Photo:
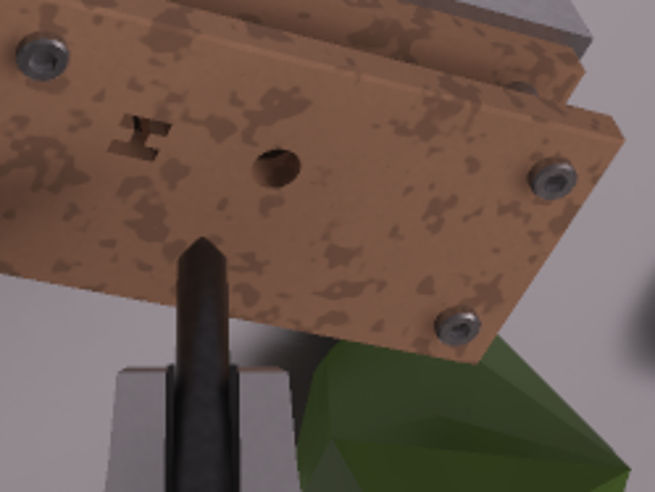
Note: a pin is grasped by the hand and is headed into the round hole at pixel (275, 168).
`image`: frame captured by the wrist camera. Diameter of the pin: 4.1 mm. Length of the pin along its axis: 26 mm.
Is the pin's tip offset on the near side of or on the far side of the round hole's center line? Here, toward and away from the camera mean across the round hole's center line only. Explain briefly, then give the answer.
Leading end at [202, 242], round hole at [275, 168]
Gap along the axis ≈ 12.0 mm
Pushed straight in, it lands at [183, 146]
Its miss has a component of 42.8 px to the near side
Scale that way ≈ 8.37 px/mm
Offset = 42.8 / 8.37 = 5.1 mm
So: near side
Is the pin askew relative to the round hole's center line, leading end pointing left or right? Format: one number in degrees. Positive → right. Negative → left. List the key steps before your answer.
Leading end at [202, 242]
20 mm back along its center line: [202, 447]
If it were straight, that would be at [241, 444]
The difference has a component of 38.8 px left
At about 14.12 px/mm, that's 38.8 / 14.12 = 2.7 mm
Its tail end leans asin(2.7 / 20) = 8° that way, so its leading end points right
So: 8
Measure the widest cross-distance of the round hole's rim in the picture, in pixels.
51 px
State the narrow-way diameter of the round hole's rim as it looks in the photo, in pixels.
38 px
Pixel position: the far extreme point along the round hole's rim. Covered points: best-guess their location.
[279, 187]
